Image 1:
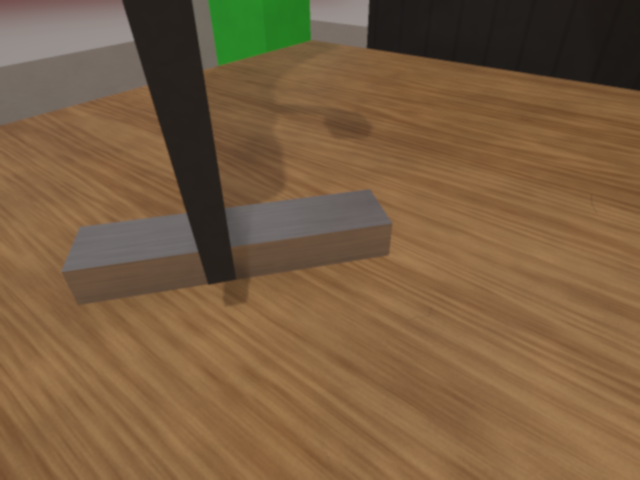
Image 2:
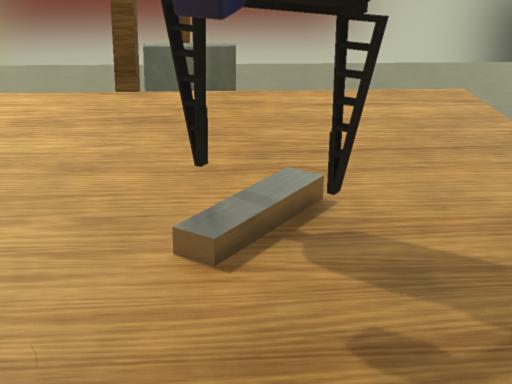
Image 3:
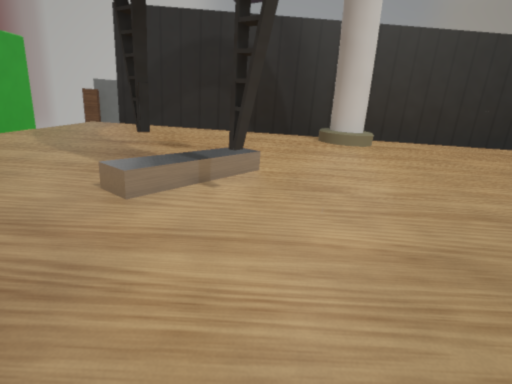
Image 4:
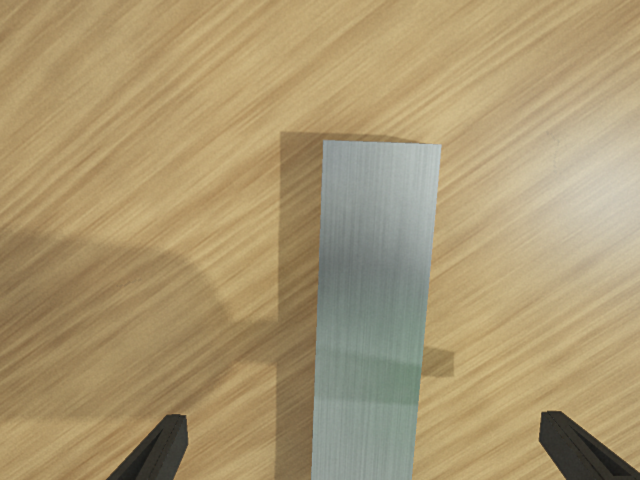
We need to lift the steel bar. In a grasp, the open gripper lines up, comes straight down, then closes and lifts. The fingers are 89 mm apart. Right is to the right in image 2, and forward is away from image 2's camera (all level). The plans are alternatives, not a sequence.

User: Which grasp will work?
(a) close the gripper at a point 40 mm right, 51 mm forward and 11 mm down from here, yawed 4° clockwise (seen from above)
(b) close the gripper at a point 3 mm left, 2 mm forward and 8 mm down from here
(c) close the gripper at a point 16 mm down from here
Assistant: (c)

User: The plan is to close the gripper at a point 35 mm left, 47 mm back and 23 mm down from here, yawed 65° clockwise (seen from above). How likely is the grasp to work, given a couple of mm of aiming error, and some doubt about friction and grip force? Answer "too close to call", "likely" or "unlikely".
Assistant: unlikely

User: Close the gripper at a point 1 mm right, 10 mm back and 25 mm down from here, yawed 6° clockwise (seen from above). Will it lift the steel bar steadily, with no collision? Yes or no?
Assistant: Yes

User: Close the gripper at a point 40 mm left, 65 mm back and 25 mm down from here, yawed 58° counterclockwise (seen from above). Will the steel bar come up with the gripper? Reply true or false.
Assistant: false

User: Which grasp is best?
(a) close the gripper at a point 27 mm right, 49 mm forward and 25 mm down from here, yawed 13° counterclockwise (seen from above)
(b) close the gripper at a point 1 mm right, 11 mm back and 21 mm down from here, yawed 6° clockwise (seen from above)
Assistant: (b)

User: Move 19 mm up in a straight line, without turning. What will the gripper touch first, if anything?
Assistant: Nothing

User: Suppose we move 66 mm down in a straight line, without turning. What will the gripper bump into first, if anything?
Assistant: The table
